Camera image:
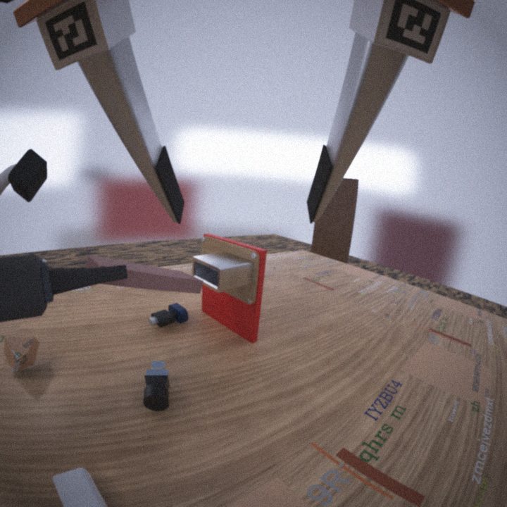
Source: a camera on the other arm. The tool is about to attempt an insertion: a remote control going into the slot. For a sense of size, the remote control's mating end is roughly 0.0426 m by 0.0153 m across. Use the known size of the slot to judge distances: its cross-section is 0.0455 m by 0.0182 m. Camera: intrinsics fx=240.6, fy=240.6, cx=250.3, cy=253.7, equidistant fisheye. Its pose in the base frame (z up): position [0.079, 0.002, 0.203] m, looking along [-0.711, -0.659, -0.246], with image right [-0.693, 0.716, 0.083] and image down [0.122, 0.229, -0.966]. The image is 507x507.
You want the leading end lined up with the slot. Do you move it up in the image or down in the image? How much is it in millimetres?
Up, 6.0 mm
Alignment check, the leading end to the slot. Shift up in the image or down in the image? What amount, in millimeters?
Up, 6.0 mm
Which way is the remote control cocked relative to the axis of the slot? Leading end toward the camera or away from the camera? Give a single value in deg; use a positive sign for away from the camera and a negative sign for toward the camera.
13
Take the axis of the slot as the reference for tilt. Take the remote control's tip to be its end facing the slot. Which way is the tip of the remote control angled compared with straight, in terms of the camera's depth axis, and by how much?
Away from the camera, 13°
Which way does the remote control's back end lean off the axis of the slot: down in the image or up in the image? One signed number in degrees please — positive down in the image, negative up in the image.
-15
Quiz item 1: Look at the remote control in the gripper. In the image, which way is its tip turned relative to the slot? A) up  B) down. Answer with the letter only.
B
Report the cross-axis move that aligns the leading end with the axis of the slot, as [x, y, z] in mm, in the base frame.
[0.0, 8.2, 10.3]
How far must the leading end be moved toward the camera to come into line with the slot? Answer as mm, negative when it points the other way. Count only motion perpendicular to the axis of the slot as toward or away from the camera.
11.7
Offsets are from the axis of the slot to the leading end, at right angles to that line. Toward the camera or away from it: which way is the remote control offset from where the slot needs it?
Away
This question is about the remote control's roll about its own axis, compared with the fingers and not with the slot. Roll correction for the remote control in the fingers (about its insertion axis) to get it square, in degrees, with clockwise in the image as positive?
-13°
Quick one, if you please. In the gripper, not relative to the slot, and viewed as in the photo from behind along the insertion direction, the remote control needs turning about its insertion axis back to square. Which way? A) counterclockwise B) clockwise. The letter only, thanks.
A
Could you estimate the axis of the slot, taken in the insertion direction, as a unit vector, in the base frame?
[-1.00, 0.00, 0.00]
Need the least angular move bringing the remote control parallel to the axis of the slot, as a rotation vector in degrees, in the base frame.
[0, 19, -6]
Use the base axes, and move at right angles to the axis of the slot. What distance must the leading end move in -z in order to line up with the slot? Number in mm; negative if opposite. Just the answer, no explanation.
-10.3
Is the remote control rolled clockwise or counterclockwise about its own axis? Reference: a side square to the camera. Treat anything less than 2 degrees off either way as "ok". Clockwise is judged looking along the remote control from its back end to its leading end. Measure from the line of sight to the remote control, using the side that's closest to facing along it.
Clockwise
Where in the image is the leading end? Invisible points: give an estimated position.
(190, 282)
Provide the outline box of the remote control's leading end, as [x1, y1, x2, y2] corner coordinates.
[179, 272, 203, 292]
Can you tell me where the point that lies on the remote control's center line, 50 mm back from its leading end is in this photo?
(156, 277)
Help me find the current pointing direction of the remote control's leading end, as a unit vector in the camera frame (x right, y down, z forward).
[0.56, 0.17, 0.81]
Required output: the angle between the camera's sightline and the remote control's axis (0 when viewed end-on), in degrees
48 degrees
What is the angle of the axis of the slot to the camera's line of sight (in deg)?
56 degrees
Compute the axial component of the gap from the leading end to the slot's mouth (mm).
14.3 mm
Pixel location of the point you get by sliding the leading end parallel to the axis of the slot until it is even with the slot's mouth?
(200, 279)
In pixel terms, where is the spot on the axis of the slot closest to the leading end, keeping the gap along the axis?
(194, 276)
